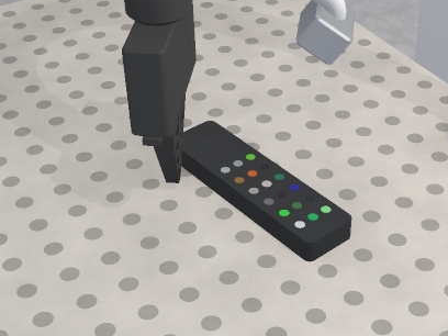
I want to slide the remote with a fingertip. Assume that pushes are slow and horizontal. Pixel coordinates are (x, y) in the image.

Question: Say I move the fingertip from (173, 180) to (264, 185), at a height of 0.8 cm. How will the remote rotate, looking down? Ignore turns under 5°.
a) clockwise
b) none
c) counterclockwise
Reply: a
